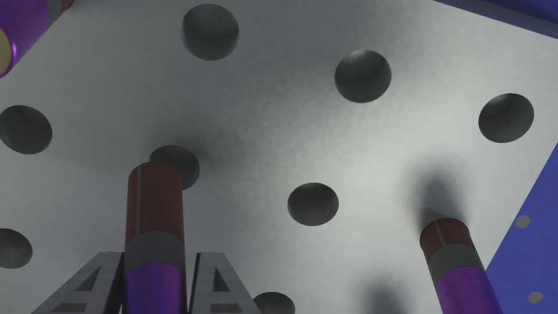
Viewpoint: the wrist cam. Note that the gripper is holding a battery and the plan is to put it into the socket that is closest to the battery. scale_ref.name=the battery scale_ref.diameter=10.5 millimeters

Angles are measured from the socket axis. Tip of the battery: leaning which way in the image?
Left
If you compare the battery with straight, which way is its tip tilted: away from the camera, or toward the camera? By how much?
Toward the camera, 6 degrees
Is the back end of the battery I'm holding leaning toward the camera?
No.
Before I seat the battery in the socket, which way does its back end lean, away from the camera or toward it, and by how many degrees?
Away from the camera, by 6 degrees.
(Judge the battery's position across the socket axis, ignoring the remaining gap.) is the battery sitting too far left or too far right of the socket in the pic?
too far left
